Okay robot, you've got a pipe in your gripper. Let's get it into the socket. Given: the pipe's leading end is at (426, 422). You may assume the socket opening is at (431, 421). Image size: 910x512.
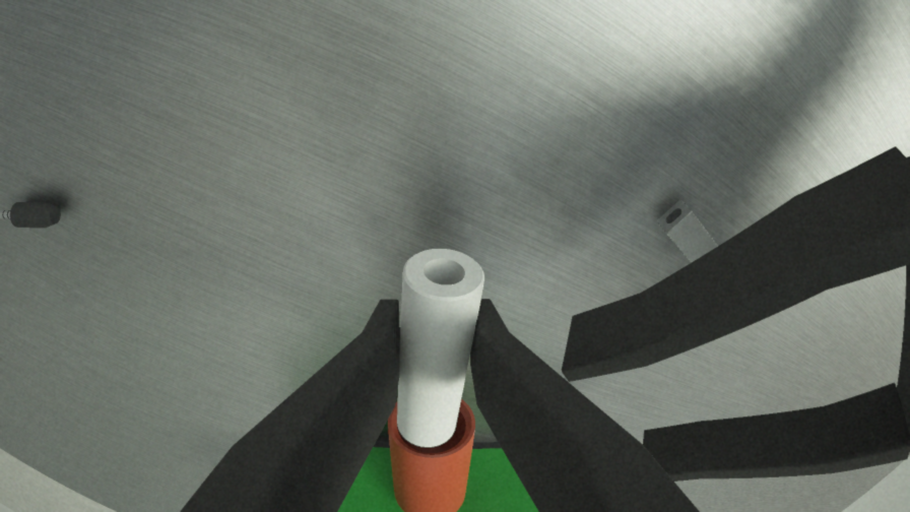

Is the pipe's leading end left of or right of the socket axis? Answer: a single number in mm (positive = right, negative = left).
-1.8
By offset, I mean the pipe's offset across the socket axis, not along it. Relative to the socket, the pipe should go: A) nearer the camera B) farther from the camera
B
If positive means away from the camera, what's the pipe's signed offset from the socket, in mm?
-2.8 mm
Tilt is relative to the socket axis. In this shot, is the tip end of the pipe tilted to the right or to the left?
It's tilted to the left.
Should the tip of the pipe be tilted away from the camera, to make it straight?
No
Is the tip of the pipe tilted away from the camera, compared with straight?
Yes
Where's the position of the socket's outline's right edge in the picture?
(466, 422)
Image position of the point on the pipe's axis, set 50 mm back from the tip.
(438, 321)
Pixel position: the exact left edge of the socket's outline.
(397, 420)
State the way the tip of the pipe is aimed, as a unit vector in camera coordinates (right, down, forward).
[-0.11, 0.80, 0.59]
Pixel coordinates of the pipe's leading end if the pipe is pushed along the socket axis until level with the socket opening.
(426, 427)
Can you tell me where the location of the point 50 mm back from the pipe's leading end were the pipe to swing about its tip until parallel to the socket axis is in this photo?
(428, 312)
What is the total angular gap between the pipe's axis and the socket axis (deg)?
4.8°
